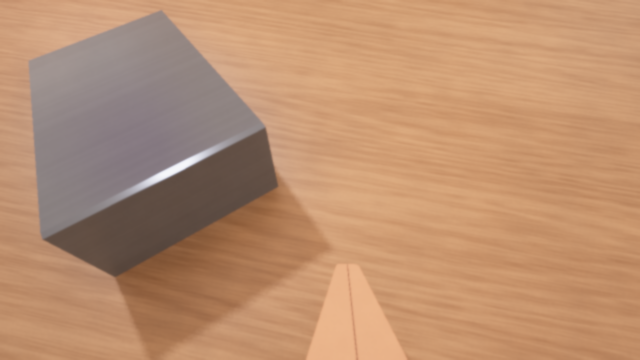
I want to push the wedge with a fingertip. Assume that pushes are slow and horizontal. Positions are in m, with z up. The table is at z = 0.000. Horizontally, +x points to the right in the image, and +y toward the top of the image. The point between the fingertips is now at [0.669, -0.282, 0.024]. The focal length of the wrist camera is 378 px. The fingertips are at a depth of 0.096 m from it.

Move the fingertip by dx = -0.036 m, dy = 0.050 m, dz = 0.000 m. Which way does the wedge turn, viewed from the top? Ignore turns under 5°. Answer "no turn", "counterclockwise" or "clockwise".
counterclockwise

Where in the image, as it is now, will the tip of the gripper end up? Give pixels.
[229, 114]

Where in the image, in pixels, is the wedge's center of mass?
[145, 128]
